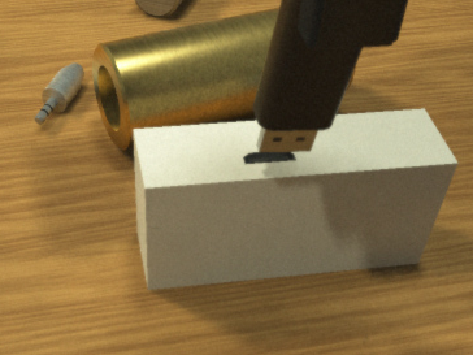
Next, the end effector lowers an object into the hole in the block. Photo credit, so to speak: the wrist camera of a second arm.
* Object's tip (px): (282, 146)
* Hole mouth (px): (269, 156)
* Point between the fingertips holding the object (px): (331, 11)
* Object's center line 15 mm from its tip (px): (299, 96)
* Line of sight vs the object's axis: 51°
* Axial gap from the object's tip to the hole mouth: 9.6 mm
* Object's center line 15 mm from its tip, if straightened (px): (290, 91)
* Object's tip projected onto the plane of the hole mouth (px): (277, 178)
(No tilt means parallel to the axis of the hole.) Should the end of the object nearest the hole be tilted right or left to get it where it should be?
right
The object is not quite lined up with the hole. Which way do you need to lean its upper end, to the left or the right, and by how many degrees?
To the left, 8°
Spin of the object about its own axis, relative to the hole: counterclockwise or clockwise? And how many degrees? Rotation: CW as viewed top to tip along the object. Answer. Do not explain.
Counterclockwise, 2°
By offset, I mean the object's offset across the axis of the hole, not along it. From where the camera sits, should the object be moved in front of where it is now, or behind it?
behind
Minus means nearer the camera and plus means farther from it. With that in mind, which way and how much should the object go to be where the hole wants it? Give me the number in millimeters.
+8.9 mm
